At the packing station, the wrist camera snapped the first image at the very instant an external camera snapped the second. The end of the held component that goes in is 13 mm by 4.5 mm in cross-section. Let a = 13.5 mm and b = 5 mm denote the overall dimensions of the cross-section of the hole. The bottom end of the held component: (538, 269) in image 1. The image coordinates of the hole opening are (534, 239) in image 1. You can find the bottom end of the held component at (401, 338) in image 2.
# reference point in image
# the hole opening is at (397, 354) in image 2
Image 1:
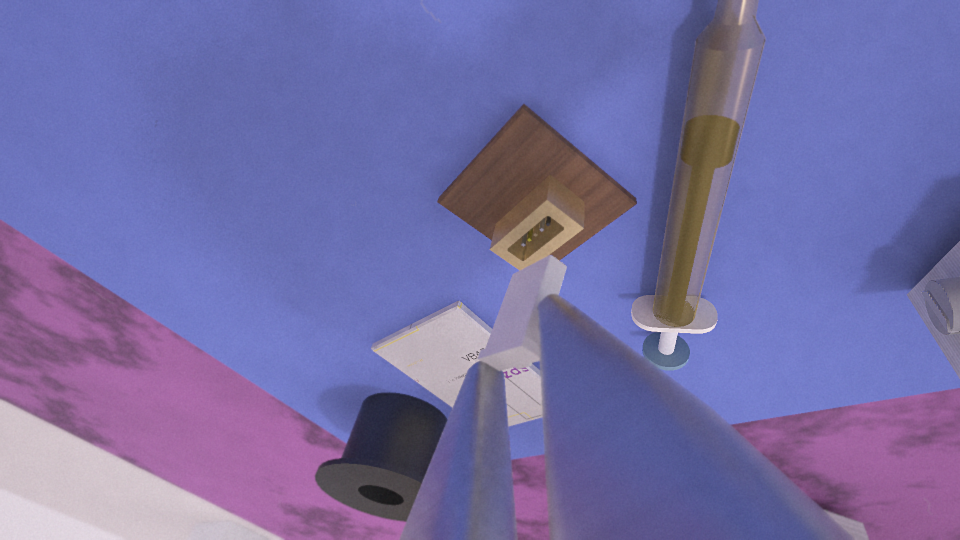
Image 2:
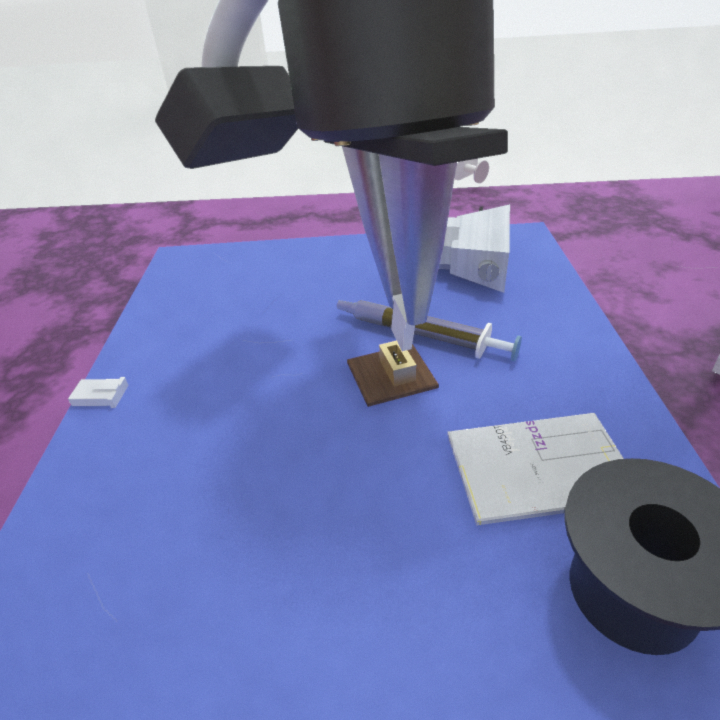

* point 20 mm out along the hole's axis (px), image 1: (525, 309)
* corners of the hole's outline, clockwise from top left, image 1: (506, 249), (547, 214), (565, 228), (523, 261)
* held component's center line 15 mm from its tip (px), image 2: (404, 316)
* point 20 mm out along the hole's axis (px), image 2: (396, 316)
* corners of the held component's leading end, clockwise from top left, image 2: (390, 328), (400, 326), (411, 349), (401, 351)
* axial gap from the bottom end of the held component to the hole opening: 7.9 mm
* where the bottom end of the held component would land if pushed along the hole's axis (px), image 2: (401, 353)
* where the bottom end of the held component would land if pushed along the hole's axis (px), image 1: (542, 244)

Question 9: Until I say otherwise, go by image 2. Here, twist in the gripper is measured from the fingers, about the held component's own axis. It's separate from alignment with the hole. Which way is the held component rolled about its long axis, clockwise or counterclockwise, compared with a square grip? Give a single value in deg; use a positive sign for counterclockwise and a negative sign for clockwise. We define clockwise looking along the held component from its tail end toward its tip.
0

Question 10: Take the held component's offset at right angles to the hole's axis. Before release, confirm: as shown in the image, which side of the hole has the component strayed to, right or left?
Right

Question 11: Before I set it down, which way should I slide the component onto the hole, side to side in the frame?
Left

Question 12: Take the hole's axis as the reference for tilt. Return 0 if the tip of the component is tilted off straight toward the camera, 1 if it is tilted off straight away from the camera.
1

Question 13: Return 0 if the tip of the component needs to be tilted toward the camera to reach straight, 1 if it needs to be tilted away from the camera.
0

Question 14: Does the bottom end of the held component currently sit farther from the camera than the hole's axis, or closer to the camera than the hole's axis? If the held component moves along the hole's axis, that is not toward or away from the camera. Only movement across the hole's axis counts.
farther

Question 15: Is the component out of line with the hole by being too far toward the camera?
No

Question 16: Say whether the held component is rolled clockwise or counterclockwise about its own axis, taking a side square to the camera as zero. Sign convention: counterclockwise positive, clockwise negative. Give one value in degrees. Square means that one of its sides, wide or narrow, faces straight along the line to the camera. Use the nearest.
27

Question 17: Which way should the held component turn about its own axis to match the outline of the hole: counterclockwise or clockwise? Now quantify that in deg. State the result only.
clockwise, 1 degree

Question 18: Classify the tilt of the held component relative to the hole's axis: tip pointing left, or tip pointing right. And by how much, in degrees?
left, 5 degrees

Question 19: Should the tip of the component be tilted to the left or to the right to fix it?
The tip should be tilted to the right.

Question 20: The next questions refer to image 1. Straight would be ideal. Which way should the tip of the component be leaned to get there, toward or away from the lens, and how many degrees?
Away from the lens, 13°

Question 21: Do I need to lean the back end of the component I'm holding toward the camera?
Yes.
